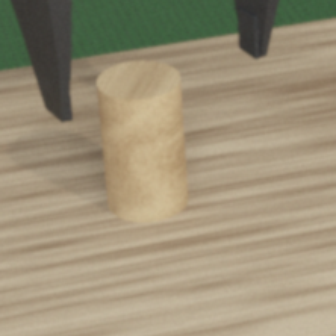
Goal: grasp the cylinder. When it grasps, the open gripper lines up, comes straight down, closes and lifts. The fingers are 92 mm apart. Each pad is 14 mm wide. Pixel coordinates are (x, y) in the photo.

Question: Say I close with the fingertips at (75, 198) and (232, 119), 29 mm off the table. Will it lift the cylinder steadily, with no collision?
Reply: Yes
